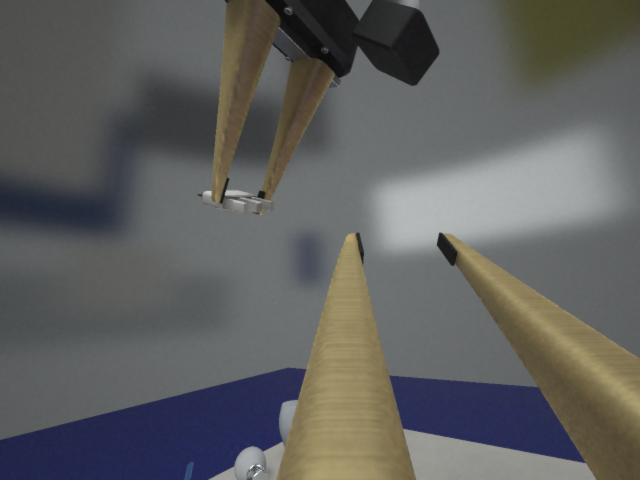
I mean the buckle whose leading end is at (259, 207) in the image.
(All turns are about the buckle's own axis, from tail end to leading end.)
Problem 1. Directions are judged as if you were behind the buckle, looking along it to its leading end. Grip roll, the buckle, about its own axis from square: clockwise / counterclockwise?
clockwise
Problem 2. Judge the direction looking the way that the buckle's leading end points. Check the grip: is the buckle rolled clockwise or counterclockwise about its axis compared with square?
clockwise
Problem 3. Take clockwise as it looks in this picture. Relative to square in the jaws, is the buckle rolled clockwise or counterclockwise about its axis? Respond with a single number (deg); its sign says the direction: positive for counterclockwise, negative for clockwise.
18
